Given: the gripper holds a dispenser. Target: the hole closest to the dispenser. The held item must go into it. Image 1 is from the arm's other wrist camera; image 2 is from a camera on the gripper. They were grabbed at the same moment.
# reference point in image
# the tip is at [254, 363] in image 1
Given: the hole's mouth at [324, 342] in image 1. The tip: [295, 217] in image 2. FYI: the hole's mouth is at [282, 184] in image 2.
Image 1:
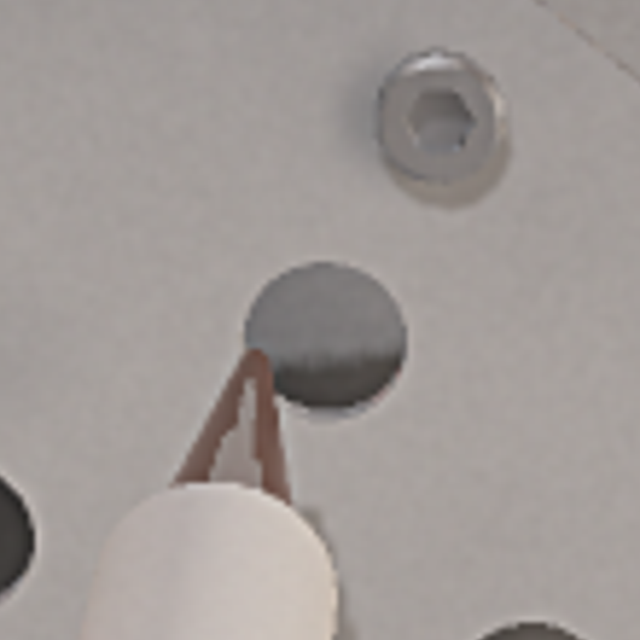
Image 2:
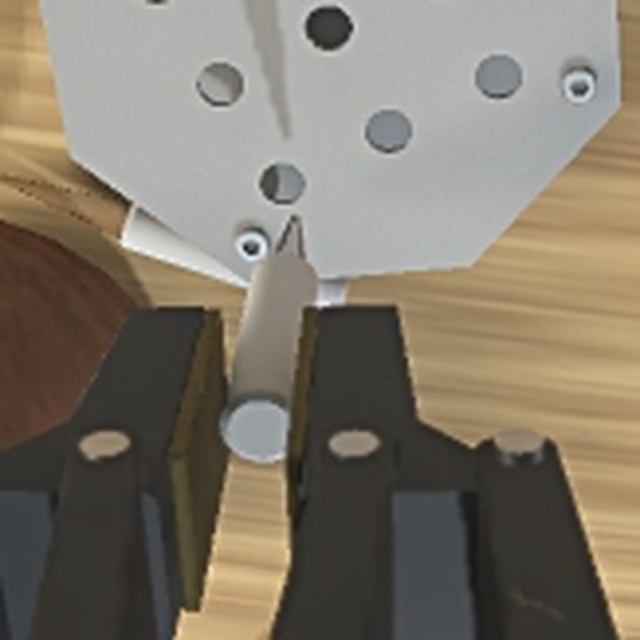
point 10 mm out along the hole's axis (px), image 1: [316, 404]
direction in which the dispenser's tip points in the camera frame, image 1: [0.02, -0.35, 0.94]
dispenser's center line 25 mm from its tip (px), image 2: [285, 282]
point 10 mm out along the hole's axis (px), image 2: [277, 210]
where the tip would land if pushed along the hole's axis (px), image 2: [299, 193]
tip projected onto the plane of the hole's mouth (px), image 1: [264, 309]
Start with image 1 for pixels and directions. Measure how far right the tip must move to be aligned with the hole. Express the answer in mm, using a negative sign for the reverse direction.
2.9
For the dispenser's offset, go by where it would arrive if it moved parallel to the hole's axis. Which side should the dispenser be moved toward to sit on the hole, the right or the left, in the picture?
right
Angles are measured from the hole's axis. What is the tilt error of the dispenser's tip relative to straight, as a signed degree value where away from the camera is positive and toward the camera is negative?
-5°
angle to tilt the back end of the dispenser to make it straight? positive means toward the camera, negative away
+5°
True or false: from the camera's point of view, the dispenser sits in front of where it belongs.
True
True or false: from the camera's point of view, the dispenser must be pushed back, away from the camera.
True
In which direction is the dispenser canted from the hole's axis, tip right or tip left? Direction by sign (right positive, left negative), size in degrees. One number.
0
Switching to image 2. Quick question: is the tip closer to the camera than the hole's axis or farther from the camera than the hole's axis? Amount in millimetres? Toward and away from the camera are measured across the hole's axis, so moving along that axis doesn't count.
1.0 mm farther
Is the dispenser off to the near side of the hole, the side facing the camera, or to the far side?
far
